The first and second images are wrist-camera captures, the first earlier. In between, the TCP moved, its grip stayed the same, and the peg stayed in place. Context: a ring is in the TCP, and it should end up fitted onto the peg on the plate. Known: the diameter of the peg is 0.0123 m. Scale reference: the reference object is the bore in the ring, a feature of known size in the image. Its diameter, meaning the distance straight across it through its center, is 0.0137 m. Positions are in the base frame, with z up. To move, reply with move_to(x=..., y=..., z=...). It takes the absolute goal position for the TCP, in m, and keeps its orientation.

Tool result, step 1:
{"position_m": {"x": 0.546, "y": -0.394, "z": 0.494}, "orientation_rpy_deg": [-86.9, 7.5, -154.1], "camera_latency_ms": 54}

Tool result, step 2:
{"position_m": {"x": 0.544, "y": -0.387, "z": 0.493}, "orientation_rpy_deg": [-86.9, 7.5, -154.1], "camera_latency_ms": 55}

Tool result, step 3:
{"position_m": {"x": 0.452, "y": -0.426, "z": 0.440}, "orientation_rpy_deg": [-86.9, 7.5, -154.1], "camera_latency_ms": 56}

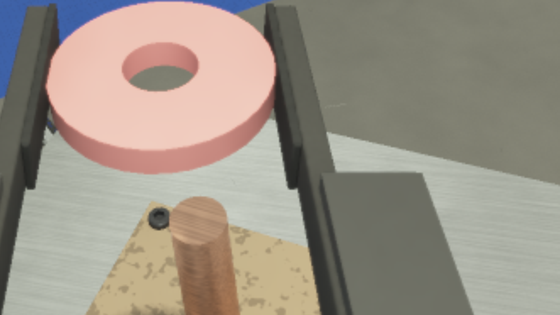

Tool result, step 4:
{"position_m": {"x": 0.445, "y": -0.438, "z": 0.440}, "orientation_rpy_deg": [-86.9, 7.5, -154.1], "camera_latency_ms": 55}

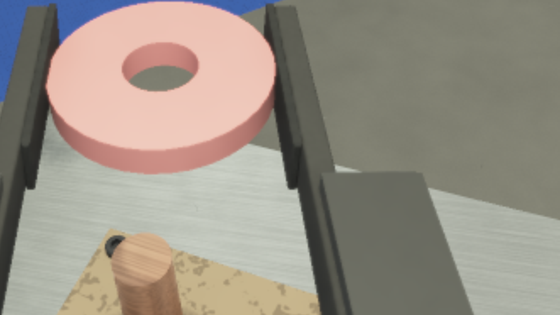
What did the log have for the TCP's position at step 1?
{"x": 0.546, "y": -0.394, "z": 0.494}
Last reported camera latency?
55 ms
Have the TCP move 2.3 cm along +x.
move_to(x=0.468, y=-0.438, z=0.440)
